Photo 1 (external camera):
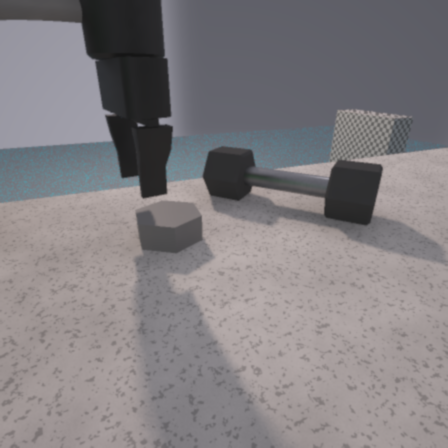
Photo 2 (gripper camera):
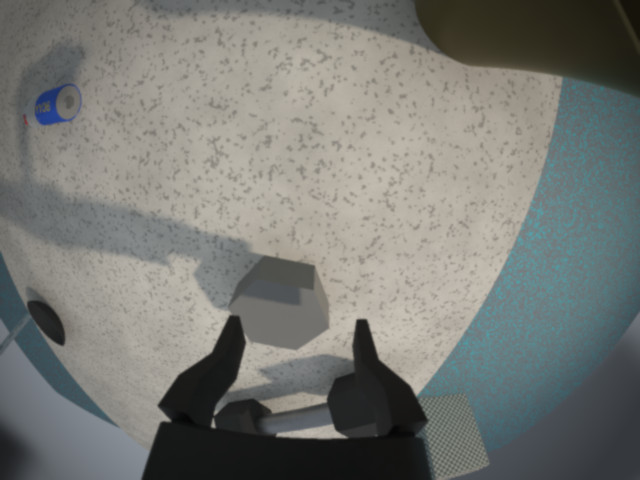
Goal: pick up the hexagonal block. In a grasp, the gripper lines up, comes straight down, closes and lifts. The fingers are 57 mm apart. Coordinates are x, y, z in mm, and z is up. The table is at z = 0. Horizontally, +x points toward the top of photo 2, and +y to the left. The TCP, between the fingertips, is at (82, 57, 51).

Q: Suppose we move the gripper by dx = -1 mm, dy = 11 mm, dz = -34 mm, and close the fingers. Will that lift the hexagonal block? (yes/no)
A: no

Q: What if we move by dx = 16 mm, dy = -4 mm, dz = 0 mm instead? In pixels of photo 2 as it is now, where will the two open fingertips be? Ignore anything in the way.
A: (244, 308) and (364, 311)

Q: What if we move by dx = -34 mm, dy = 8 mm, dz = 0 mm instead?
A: (241, 365) and (335, 370)
